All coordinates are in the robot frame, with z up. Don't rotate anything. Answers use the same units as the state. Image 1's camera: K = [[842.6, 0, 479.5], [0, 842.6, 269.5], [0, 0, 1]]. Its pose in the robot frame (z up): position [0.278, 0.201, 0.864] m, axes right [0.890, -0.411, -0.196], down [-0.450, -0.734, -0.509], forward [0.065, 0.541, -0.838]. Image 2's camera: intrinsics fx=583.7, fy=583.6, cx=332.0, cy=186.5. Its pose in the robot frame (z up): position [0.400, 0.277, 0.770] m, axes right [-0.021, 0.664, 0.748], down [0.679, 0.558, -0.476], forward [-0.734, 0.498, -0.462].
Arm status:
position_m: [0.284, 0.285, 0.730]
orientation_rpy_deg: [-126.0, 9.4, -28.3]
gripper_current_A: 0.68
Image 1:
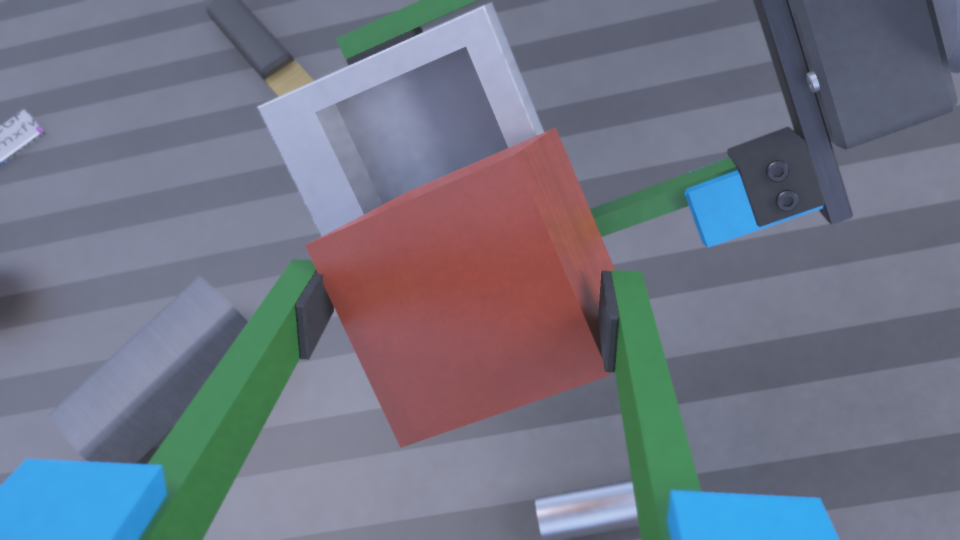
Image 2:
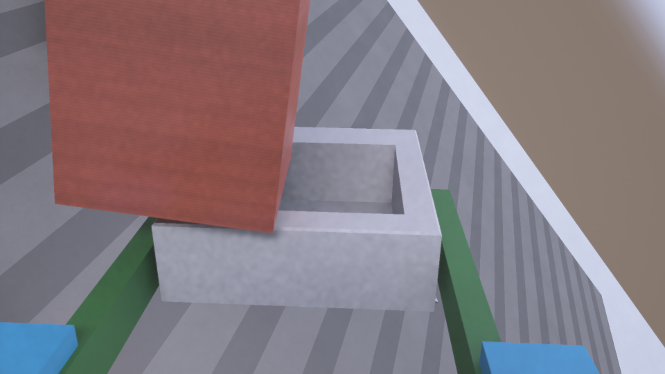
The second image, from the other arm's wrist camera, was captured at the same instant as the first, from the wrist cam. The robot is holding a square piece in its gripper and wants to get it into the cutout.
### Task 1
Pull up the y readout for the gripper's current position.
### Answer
0.285 m
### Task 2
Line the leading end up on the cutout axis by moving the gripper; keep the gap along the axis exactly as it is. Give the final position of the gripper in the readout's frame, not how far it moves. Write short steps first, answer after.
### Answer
Now at [0.284, 0.285, 0.730]
Move by [-0.012, 0.021, 0.017]
x: 0.284 - 0.012 = 0.272
y: 0.285 + 0.021 = 0.306
z: 0.730 + 0.017 = 0.747
Final answer: [0.272, 0.306, 0.747]
